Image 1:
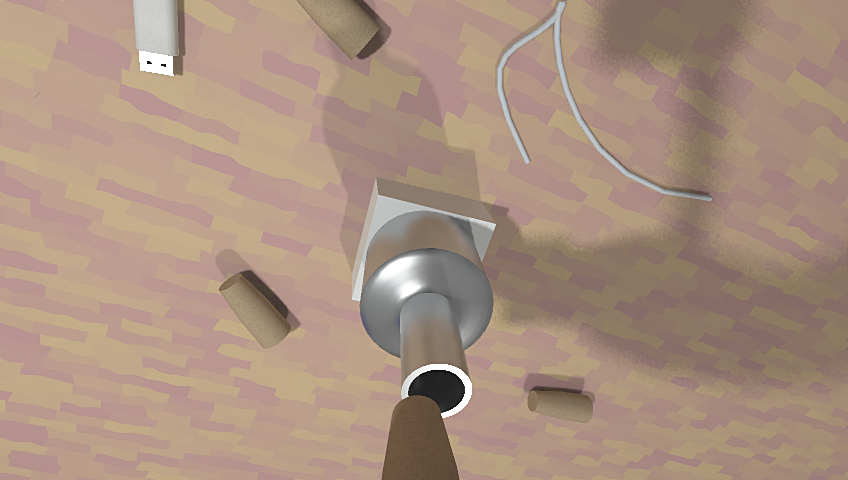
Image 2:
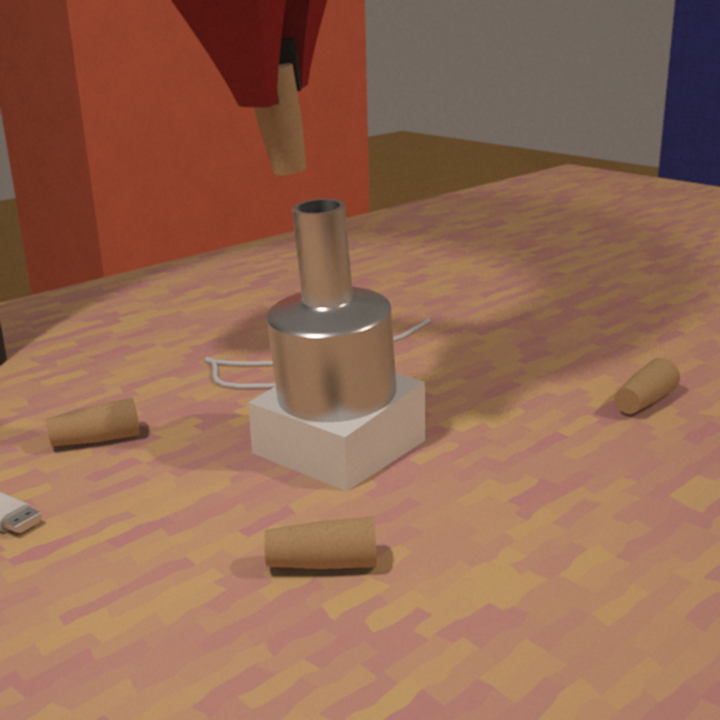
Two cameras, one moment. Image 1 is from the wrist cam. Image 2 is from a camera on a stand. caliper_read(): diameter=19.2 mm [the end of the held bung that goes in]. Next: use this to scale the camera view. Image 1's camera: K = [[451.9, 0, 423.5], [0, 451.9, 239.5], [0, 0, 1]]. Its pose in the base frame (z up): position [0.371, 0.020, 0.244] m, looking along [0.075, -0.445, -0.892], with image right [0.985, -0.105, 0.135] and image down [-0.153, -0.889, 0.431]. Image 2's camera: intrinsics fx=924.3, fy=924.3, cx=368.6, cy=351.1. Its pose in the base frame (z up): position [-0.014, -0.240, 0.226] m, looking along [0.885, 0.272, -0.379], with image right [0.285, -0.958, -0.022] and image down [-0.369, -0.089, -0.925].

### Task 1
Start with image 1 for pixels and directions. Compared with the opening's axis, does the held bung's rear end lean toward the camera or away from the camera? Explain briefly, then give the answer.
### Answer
If it were straight, the held bung would be seen about 46° from end-on
It's seen about 40° from end-on
Its rear end leans 46 - 40 = 6° toward the camera, so its leading end points away from the camera
Answer: toward
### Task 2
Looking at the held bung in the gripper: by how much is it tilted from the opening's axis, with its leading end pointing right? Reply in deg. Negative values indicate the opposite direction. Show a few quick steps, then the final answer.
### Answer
Leading end at [416, 415]
20 mm back along its center line: [419, 468]
If it were straight, that would be at [419, 475]
The difference has a component of 0.6 px right
At about 3.88 px/mm, that's 0.6 / 3.88 = 0.2 mm
Its rear end leans asin(0.2 / 20) = 1° that way, so its leading end points left
Answer: -1
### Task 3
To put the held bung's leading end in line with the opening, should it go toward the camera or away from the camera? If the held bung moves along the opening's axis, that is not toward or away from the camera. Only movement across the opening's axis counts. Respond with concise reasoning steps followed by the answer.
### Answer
Image 1: leading end at [416, 415], opening at [436, 392]
Image 2: leading end at [290, 170], opening at [318, 206]
Let g be the gap along the axis, d the offset away from image 1's camera, and s the offset to the right in image 1
s ≈ -7.1 mm
In image 1 it looks 6.0 mm out along the axis: 0.69 g + 0.73 d + 0.02 s = 6.0
In image 2 it looks 16.8 mm out along the axis: 0.96 g - 0.11 d + 0.26 s = 16.8
Solving: g = 18.4 mm, d = -9.0 mm
Answer: away
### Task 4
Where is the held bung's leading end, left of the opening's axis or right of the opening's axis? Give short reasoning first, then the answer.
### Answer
Leading end at [416, 415], opening at [436, 392]
Gap along the axis ≈ 18.4 mm
Pushed straight in, it lands at [414, 373]
Its miss has a component of 20.9 px left
Scale that way ≈ 2.94 px/mm
Offset = 20.9 / 2.94 = 7.1 mm
Answer: left
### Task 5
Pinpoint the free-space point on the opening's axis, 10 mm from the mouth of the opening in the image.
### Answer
[439, 414]
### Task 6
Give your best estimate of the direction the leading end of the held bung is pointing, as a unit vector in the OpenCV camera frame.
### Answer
[-0.06, -0.31, 0.95]
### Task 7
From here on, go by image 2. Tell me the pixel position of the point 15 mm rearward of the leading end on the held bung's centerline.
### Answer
[283, 137]
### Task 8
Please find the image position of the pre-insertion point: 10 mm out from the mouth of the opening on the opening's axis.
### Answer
[316, 185]
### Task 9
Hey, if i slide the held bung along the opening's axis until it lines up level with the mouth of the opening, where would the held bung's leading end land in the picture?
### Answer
[294, 210]
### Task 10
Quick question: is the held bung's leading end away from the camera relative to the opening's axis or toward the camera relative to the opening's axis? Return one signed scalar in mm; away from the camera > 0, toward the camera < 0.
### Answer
-2.9
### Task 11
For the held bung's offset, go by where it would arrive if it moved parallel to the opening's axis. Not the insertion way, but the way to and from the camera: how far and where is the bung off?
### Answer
2.9 mm too close to the camera
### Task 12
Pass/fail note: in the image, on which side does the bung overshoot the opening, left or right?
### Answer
Left
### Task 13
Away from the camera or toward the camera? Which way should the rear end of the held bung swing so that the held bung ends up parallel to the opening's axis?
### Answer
toward
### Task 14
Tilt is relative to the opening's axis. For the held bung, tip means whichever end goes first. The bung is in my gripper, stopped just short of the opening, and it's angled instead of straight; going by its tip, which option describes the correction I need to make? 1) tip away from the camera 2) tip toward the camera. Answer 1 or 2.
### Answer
1
